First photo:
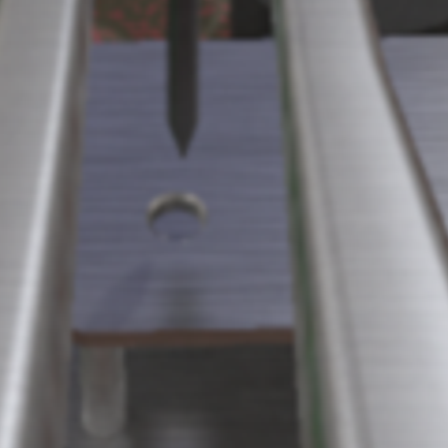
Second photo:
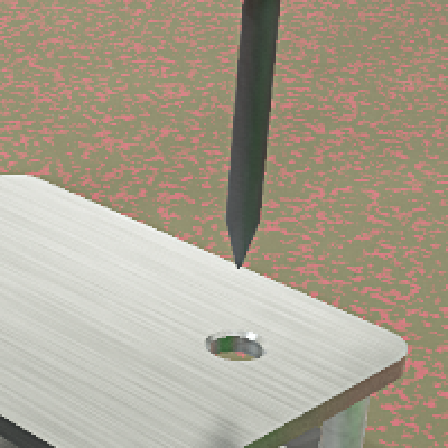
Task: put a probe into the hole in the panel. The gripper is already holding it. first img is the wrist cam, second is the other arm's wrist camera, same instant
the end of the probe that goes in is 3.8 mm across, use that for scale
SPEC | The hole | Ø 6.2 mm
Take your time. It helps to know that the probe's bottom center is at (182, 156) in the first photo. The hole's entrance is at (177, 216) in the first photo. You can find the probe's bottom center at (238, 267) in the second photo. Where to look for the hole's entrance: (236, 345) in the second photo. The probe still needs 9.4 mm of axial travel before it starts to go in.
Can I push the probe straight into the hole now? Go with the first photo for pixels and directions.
Yes. It's lined up and straight, so push it straight in.

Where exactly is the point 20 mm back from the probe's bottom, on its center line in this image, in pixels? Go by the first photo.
(182, 20)

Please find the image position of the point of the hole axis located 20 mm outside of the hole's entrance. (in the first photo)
(176, 86)

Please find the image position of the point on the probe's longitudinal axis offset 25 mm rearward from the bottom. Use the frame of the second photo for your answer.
(258, 42)

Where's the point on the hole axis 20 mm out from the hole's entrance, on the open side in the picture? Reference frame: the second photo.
(251, 178)

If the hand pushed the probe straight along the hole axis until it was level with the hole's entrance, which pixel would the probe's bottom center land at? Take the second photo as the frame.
(232, 343)

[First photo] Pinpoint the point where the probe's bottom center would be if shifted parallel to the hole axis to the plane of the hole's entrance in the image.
(182, 215)
